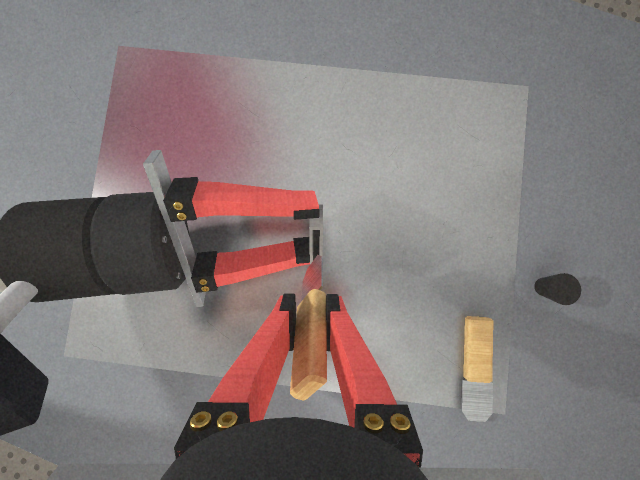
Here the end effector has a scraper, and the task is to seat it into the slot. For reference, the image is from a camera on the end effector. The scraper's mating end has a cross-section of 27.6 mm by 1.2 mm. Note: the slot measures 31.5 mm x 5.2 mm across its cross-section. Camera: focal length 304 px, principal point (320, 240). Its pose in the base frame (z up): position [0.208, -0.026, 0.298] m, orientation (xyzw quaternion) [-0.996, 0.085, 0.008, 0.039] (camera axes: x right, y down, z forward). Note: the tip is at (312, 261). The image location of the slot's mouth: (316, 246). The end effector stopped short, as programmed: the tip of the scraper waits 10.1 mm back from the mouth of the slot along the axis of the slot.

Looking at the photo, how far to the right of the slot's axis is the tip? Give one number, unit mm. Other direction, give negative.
-2
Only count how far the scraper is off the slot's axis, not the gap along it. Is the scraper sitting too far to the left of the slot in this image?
Yes
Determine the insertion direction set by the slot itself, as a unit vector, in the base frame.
[0.11, 0.67, -0.74]
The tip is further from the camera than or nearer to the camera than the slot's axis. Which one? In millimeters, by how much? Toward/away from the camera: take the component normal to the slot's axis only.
further, 6 mm
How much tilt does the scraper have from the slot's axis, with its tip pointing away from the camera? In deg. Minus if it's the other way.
0
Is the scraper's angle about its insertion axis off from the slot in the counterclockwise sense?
No.
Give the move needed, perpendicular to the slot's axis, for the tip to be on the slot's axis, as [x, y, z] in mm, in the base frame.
[3.0, 3.7, 3.8]
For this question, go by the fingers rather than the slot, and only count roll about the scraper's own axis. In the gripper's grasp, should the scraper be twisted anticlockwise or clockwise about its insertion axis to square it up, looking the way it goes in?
Anticlockwise
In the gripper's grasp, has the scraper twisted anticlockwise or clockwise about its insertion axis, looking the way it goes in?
Clockwise
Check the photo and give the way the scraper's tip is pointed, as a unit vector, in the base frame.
[0.10, 0.67, -0.74]
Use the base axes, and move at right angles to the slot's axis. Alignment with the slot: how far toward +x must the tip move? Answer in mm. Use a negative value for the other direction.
+3
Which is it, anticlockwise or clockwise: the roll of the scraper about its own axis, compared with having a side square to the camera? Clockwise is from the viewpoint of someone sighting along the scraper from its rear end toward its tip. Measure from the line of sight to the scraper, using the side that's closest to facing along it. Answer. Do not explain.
clockwise
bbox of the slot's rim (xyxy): [312, 229, 319, 262]
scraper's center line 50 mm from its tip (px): (310, 317)
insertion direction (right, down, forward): [0.01, -0.62, 0.79]
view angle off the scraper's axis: 42°
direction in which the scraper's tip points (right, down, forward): [0.01, -0.62, 0.79]
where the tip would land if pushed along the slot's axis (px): (313, 252)
